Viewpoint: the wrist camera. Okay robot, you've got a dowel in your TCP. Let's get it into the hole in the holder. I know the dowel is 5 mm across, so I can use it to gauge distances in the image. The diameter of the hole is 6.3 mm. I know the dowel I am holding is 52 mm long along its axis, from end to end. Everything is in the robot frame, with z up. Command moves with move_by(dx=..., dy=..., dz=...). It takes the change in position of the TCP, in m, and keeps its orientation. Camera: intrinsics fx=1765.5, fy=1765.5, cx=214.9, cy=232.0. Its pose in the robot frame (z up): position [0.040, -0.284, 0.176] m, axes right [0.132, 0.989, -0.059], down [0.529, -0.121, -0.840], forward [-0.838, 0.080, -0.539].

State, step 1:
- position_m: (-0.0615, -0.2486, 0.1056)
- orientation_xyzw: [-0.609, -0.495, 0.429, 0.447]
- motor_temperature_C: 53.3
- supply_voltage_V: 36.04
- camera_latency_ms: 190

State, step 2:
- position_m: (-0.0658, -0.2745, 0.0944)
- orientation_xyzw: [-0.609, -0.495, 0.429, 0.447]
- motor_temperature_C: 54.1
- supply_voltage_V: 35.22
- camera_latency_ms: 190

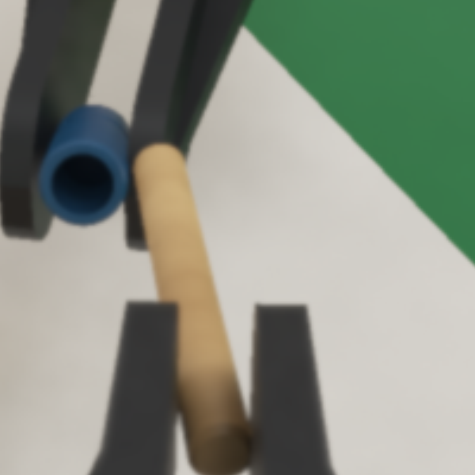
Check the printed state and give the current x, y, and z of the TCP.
(-0.0658, -0.2745, 0.0944)
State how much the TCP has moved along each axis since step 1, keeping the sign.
(-0.0043, -0.0259, -0.0112)
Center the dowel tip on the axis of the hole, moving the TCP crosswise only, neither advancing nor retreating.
move_by(dx=-0.0001, dy=-0.0079, dz=-0.0019)
